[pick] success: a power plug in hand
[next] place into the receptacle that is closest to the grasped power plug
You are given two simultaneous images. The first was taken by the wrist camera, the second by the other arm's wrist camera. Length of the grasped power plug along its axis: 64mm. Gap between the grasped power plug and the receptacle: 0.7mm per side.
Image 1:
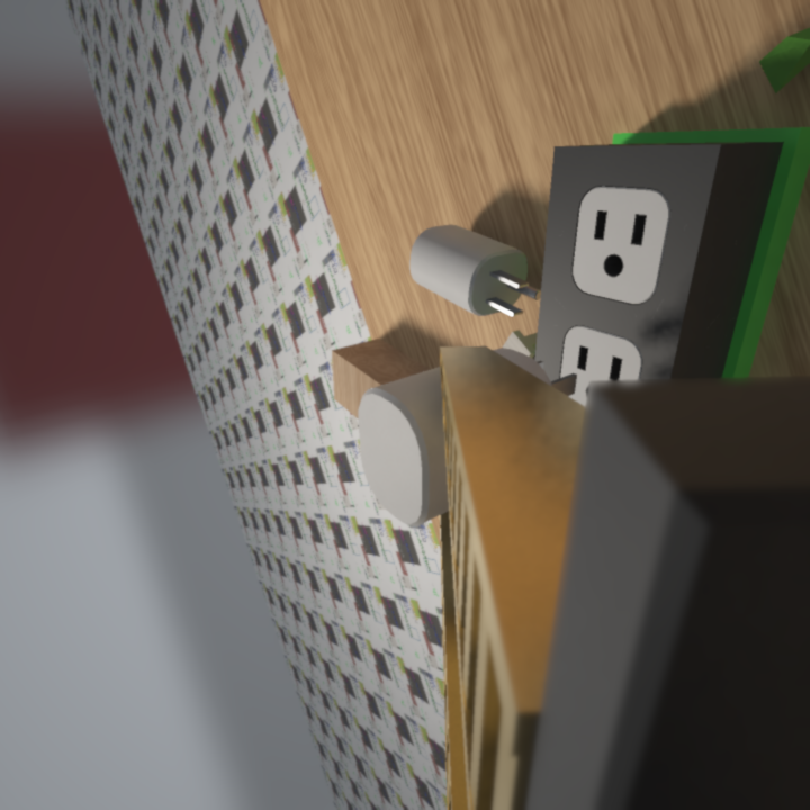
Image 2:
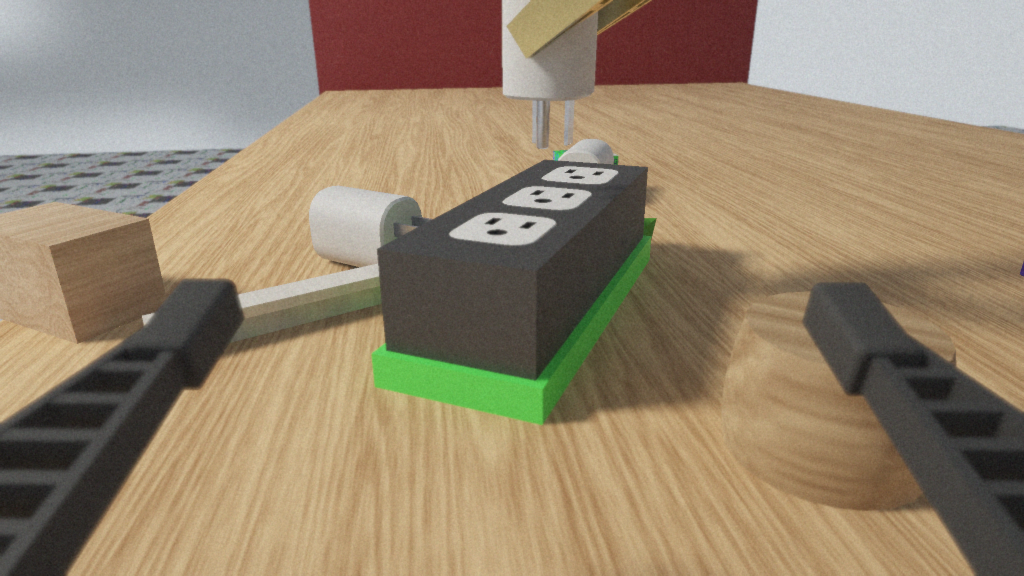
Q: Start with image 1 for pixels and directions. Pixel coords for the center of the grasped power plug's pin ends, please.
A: (556, 391)
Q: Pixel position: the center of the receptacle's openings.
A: (596, 378)
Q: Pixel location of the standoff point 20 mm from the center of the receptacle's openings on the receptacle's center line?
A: (556, 394)
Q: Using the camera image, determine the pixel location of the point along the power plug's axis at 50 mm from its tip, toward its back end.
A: (432, 441)
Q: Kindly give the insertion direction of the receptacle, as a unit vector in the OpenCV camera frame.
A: [0.81, -0.28, 0.51]
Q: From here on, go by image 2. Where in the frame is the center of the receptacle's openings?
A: (548, 197)
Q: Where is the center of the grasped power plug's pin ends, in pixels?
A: (547, 145)
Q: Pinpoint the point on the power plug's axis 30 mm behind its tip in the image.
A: (549, 60)
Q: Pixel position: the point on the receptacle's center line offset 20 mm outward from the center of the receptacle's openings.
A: (548, 144)
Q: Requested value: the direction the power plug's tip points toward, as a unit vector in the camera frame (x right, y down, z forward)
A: [0.00, 0.92, 0.38]
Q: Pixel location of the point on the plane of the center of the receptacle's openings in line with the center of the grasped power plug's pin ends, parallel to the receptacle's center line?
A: (547, 196)
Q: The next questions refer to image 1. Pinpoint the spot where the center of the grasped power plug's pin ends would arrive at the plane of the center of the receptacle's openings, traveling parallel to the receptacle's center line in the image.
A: (595, 375)
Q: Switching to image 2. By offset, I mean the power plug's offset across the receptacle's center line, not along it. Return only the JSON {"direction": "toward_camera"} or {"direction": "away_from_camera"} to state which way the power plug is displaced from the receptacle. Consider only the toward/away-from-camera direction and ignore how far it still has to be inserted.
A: {"direction": "away_from_camera"}
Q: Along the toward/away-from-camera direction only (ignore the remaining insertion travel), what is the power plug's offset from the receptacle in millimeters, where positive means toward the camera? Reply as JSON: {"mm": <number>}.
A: {"mm": -1}
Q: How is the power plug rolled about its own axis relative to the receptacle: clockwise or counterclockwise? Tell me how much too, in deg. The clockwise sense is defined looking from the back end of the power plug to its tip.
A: 0°
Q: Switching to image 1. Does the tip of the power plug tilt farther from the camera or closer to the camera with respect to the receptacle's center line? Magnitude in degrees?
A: 0°
